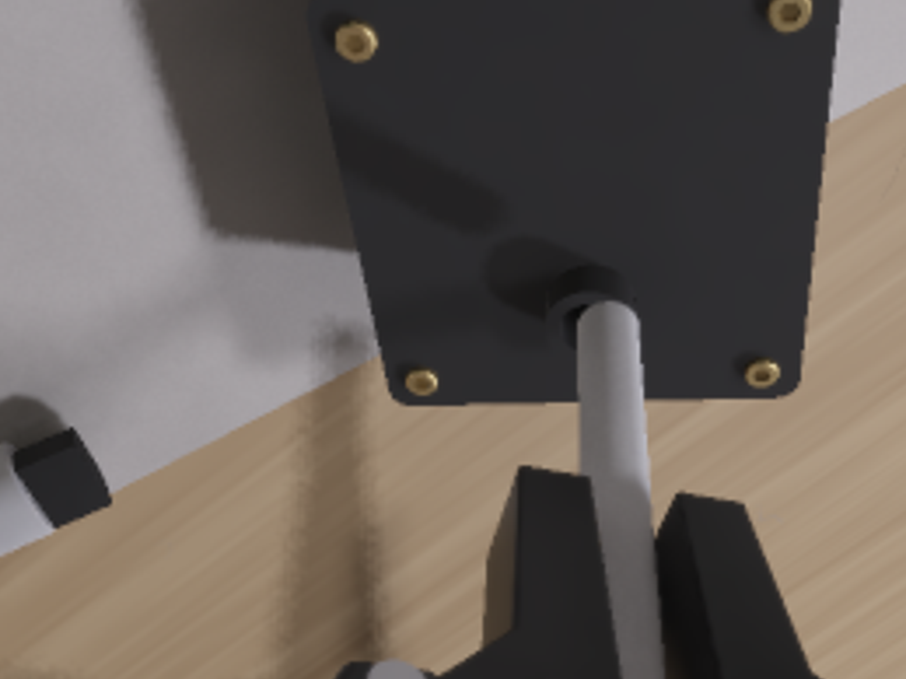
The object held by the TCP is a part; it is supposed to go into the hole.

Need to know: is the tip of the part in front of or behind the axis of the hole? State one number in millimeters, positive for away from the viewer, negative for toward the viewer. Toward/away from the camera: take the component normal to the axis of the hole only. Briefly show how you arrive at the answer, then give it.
Tip at (607, 327), hole at (589, 328)
Gap along the axis ≈ 5.9 mm
Pushed straight in, it lands at (608, 298)
Its miss has a component of 31.1 px toward the viewer
Scale that way ≈ 6.1 px/mm
Offset = 31.1 / 6.1 = 5.1 mm
Answer: -5.1
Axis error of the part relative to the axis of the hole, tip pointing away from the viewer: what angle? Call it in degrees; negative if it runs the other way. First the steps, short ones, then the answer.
Tip at (607, 327)
50 mm back along its center line: (620, 616)
If it were straight, that would be at (593, 644)
The difference has a component of 27.9 px toward the viewer
At about 6.11 px/mm, that's 27.9 / 6.11 = 4.6 mm
Its rear end leans asin(4.6 / 50) = 5° that way, so its tip points away from the viewer
Answer: 5
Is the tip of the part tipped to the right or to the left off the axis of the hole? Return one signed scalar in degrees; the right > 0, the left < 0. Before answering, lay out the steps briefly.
Tip at (607, 327)
50 mm back along its center line: (620, 616)
If it were straight, that would be at (593, 644)
The difference has a component of 24.4 px to the right
At about 10.13 px/mm, that's 24.4 / 10.13 = 2.4 mm
Its rear end leans asin(2.4 / 50) = 3° that way, so its tip points to the left
Answer: -3
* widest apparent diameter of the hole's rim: 61 px
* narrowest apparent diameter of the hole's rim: 48 px
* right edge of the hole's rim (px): (620, 329)
